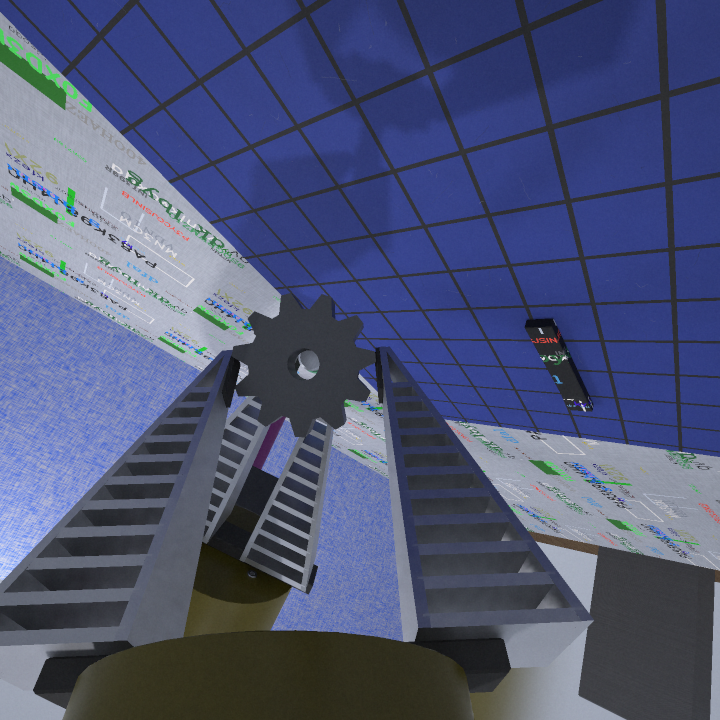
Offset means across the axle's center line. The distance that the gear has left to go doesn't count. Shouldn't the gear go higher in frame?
Yes
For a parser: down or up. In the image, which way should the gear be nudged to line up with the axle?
up
